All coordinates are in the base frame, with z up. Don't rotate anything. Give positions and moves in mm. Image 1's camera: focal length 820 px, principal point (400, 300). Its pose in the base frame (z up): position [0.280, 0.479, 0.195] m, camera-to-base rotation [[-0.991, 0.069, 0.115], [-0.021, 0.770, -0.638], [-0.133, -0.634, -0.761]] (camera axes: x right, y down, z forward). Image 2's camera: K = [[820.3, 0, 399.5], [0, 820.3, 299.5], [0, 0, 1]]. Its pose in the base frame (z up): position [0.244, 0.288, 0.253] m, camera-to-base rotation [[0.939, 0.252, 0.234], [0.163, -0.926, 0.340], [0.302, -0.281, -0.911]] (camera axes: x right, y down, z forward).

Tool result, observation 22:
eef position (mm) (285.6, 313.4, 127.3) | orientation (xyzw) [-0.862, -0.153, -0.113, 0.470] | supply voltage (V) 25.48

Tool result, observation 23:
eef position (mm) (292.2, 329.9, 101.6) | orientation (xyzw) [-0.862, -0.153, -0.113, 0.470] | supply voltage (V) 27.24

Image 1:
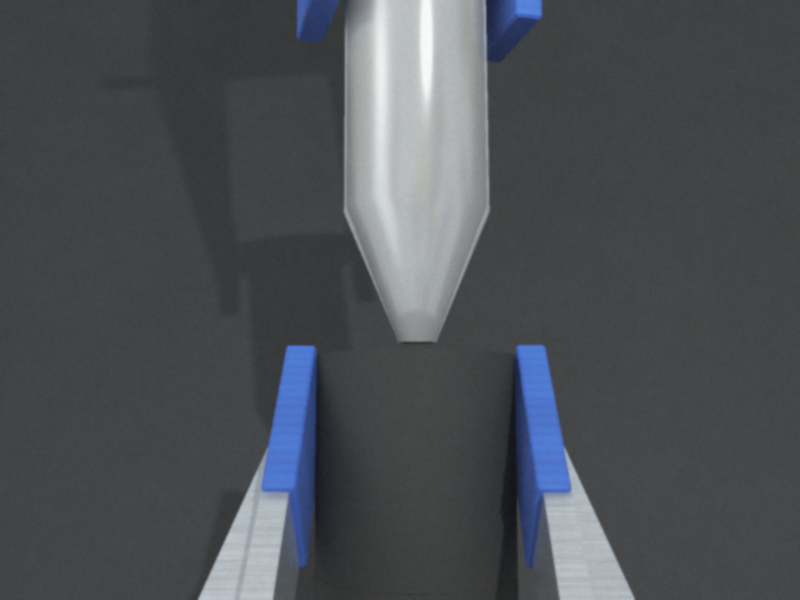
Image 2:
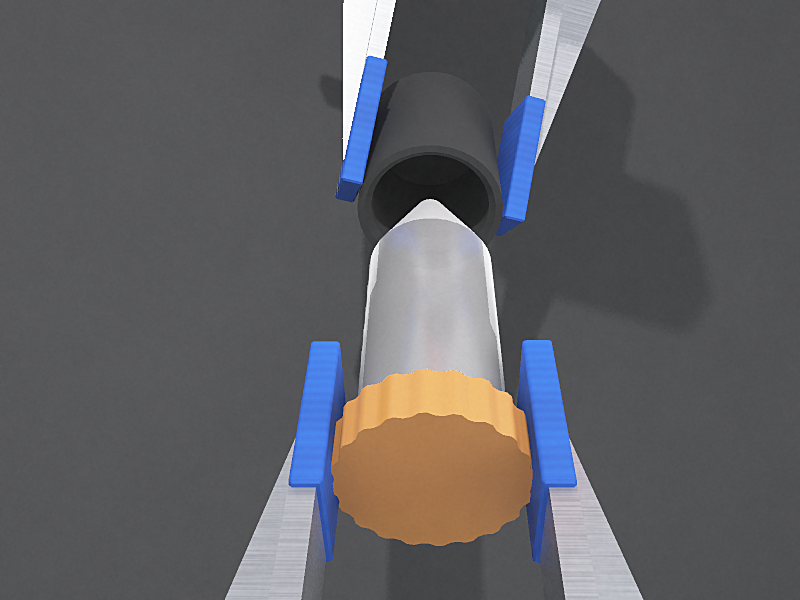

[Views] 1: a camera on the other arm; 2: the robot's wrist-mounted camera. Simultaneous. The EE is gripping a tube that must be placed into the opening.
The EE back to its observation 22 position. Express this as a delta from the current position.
(-6.6, -16.5, 25.7)

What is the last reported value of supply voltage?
27.24 V

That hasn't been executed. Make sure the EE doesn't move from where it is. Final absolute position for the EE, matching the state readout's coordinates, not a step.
(292.2, 329.9, 101.6)

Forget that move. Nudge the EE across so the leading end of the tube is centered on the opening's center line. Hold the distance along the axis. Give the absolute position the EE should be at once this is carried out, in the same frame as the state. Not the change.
(292.7, 329.2, 100.5)
